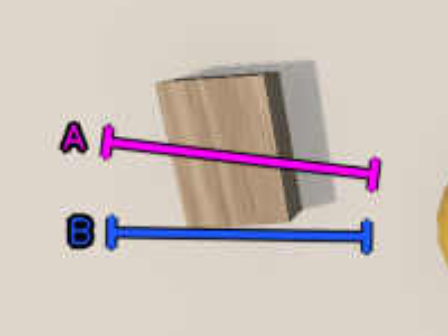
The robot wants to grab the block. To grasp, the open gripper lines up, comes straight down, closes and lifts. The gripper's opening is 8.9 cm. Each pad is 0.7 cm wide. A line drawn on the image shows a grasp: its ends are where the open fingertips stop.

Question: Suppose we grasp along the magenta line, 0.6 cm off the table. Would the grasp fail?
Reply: No
